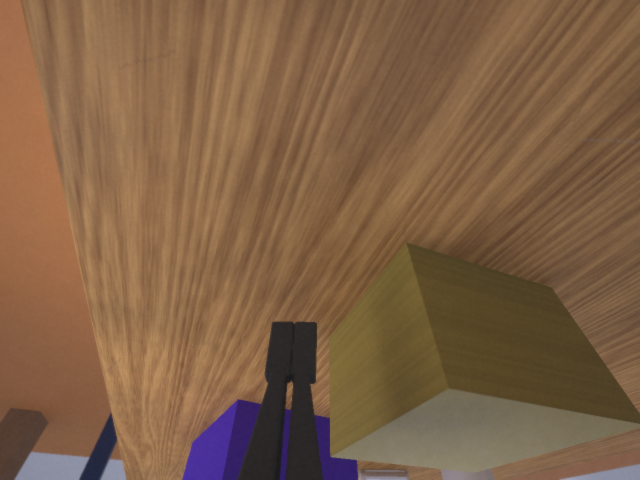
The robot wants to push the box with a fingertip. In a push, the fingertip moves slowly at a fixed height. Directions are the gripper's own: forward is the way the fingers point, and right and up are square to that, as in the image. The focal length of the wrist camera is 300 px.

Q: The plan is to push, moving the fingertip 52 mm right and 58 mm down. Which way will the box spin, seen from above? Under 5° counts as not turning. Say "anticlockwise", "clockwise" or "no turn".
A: anticlockwise
